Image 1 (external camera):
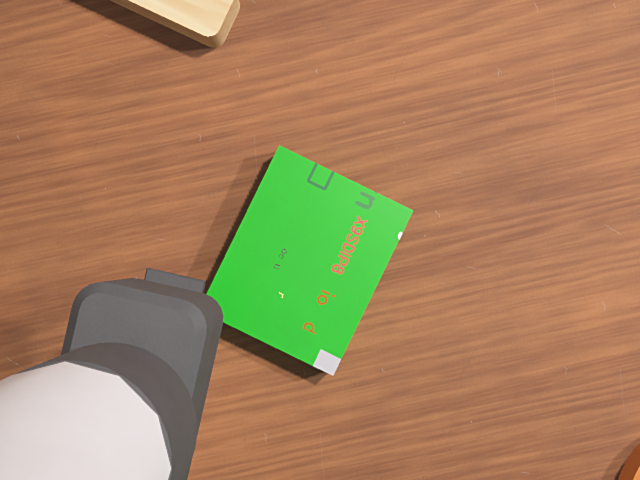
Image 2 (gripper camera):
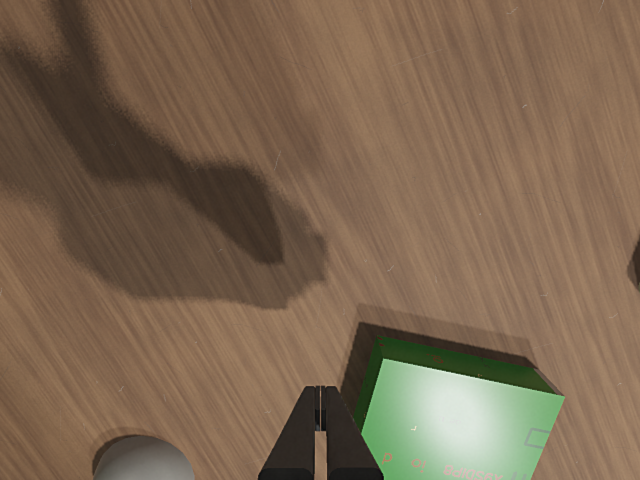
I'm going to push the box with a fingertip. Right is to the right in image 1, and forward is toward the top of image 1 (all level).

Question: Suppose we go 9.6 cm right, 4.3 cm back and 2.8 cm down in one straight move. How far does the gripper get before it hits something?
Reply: All the way
